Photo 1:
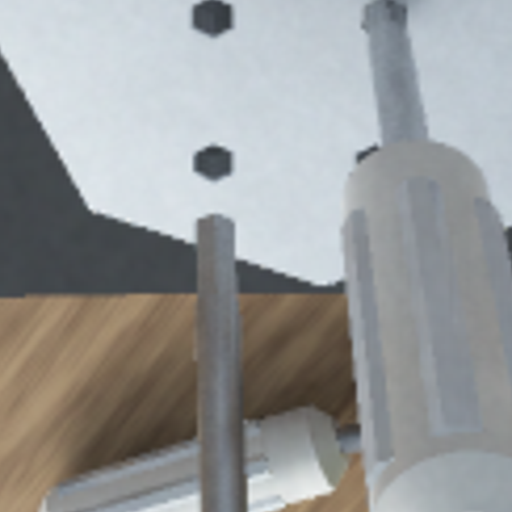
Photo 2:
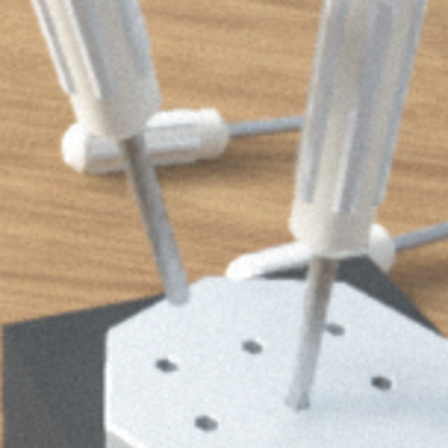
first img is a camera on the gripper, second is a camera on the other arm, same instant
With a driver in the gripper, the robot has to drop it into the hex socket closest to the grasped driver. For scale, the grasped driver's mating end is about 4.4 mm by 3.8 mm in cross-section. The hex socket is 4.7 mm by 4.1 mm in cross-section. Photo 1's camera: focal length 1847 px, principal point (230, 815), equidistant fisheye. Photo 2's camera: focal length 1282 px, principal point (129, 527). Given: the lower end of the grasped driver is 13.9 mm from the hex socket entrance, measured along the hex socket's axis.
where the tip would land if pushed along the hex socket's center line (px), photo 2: (173, 363)

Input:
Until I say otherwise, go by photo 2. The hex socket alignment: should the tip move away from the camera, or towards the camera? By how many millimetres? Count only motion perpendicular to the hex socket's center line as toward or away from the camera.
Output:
towards, 1 mm
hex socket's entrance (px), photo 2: (167, 364)
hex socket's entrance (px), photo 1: (214, 163)
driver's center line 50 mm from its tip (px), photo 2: (102, 51)
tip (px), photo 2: (180, 299)
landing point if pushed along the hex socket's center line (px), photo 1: (214, 152)

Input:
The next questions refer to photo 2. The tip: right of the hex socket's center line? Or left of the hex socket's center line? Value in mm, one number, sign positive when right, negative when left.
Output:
1

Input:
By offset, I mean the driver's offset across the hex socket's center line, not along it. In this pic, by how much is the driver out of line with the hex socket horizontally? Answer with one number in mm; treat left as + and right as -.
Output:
-1 mm
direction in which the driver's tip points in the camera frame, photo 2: [0.25, 0.57, 0.78]
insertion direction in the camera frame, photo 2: [-0.06, 0.71, 0.70]
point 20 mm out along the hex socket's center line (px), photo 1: (215, 269)
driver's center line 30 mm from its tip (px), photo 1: (223, 486)
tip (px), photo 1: (214, 223)

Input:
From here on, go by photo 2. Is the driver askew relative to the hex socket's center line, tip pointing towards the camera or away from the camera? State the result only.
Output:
away

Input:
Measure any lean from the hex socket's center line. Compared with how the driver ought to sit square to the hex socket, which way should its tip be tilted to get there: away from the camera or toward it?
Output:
Toward it
